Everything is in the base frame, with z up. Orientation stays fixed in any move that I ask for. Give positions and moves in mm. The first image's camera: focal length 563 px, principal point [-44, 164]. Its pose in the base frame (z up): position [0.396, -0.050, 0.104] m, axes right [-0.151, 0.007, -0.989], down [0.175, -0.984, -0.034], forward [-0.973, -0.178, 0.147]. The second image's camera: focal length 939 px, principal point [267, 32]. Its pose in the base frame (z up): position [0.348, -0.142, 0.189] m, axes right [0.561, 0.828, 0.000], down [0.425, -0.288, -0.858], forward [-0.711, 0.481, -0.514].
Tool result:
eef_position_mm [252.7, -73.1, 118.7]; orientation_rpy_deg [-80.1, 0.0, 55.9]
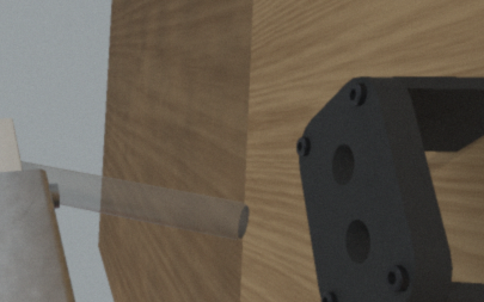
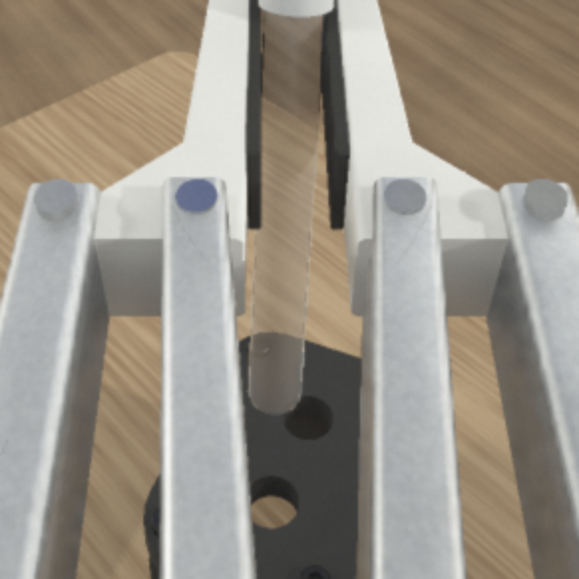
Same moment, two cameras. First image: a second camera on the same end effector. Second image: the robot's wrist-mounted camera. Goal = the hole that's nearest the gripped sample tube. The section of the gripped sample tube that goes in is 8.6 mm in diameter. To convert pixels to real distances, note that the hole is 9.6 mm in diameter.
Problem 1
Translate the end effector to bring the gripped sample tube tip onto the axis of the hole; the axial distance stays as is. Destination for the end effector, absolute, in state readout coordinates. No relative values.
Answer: [255.6, -75.6, 118.7]
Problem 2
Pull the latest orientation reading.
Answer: [-80.1, 0.0, 55.9]
